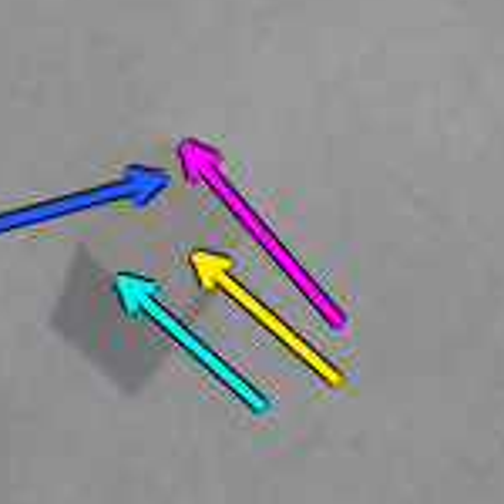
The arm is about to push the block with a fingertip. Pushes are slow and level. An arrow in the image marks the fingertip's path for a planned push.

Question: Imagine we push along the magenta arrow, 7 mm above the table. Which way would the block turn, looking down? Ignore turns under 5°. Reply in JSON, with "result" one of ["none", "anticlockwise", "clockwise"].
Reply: {"result": "anticlockwise"}
